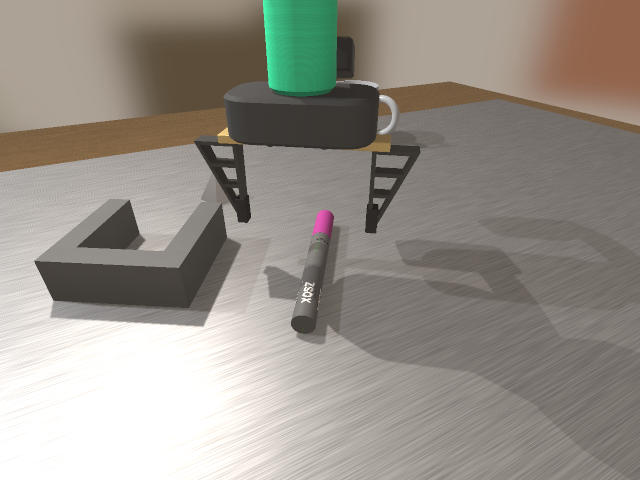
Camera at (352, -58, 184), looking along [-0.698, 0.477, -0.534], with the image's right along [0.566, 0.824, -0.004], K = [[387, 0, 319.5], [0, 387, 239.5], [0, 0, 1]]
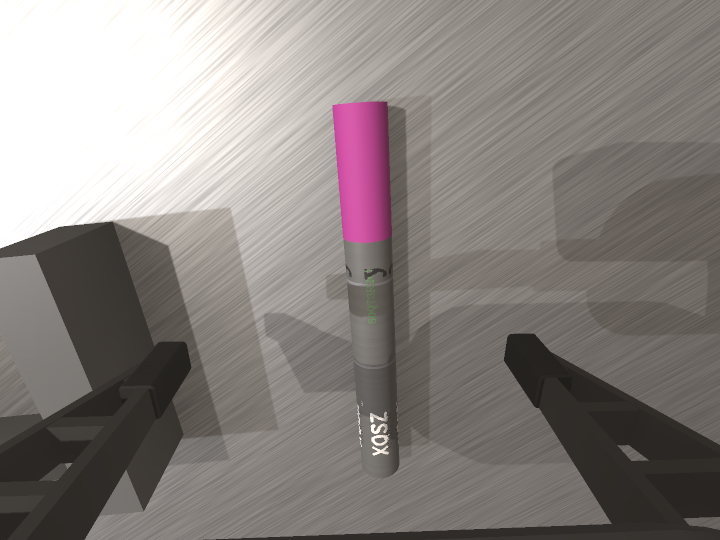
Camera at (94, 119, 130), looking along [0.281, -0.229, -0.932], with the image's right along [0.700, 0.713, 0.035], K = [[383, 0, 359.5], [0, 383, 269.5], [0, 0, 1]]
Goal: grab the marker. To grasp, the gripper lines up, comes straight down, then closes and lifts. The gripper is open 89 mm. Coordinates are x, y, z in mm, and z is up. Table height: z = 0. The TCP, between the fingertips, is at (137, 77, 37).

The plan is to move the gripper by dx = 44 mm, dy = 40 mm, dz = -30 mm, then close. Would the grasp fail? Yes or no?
Yes

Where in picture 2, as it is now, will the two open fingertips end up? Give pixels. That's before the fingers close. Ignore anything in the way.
(389, 311) and (630, 306)

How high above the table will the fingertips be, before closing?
7 mm

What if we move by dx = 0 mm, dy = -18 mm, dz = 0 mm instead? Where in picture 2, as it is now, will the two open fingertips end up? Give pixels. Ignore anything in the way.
(151, 393) and (455, 385)

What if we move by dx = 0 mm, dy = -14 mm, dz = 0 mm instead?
(160, 384) and (467, 376)
